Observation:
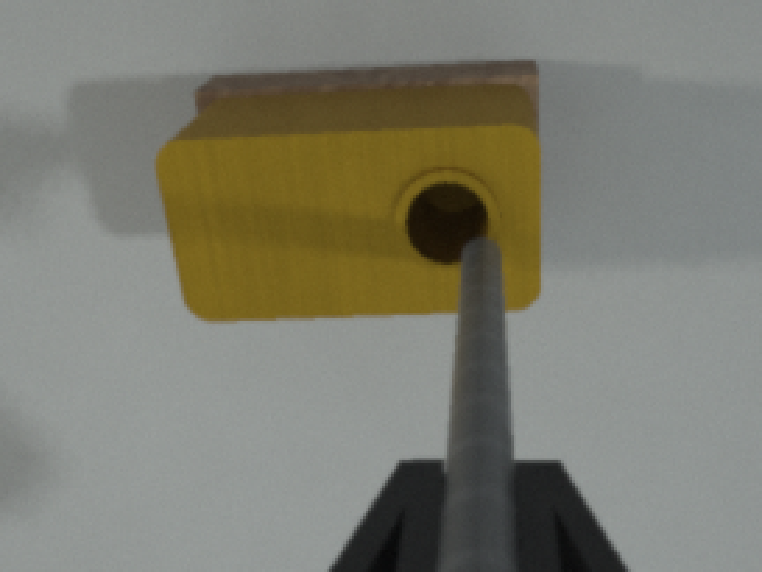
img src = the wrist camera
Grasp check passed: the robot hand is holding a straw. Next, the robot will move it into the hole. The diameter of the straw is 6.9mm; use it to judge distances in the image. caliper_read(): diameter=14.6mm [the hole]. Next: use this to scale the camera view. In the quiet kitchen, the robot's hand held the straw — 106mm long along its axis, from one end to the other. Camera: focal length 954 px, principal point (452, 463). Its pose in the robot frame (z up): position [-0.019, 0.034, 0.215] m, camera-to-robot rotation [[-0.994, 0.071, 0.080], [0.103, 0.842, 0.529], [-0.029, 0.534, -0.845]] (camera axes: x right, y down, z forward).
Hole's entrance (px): (447, 224)
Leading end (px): (482, 257)
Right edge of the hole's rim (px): (489, 226)
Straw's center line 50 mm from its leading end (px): (480, 363)
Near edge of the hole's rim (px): (449, 182)
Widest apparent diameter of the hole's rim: 84 px
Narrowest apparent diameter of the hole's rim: 82 px
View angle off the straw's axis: 15°
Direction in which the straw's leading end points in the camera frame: [0.03, -0.46, 0.89]
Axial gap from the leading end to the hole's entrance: 3.1 mm
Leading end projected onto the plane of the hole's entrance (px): (482, 251)
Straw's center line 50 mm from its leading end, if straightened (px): (480, 395)

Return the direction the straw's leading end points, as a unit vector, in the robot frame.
[0.01, 0.09, -1.00]

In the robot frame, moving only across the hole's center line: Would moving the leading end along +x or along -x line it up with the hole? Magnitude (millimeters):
+x, 5.5 mm

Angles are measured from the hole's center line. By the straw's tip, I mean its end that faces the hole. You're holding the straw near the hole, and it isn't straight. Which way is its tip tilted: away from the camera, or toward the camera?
away

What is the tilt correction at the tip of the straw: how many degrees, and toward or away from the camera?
5° toward the camera

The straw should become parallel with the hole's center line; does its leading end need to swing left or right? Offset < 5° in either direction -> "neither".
neither

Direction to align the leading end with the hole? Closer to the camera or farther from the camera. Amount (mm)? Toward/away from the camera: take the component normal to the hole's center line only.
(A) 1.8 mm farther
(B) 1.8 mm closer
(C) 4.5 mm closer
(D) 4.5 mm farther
C
